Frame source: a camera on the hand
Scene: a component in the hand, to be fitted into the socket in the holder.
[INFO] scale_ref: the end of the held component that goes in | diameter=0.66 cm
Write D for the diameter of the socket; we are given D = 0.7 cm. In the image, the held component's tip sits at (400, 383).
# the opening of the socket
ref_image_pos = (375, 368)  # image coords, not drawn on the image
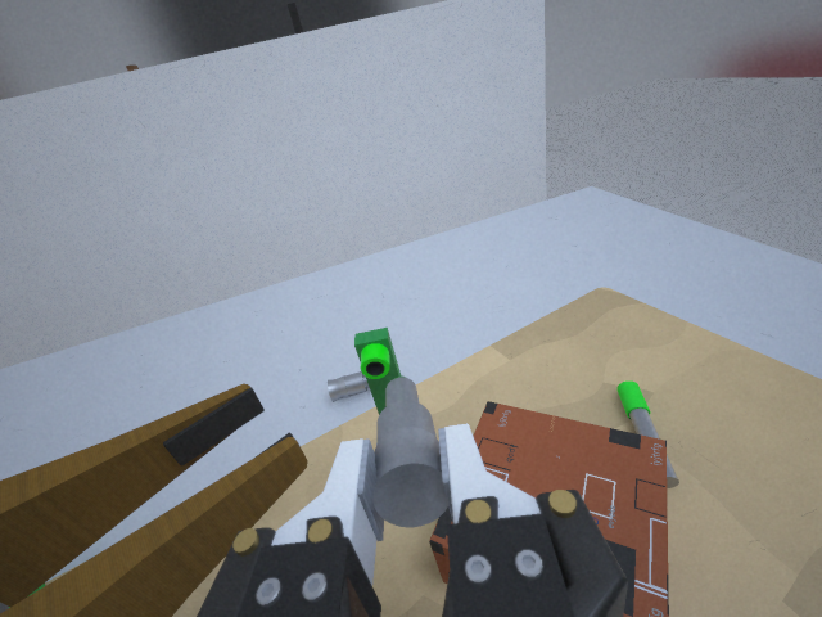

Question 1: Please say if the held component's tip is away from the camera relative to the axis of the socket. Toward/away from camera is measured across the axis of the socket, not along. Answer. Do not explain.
no
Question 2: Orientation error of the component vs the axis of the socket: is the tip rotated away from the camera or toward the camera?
away
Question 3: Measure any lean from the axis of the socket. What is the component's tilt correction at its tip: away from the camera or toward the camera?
The tip needs 15° toward the camera.
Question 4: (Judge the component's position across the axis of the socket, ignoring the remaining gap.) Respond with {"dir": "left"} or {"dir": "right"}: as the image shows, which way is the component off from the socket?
{"dir": "right"}
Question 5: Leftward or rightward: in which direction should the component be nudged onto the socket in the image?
Leftward
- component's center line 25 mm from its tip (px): (404, 425)
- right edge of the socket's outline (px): (384, 368)
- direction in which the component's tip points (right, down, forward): [-0.08, -0.30, 0.95]
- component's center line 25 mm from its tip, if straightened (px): (405, 442)
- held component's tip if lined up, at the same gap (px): (375, 388)
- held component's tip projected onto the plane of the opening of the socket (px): (399, 363)
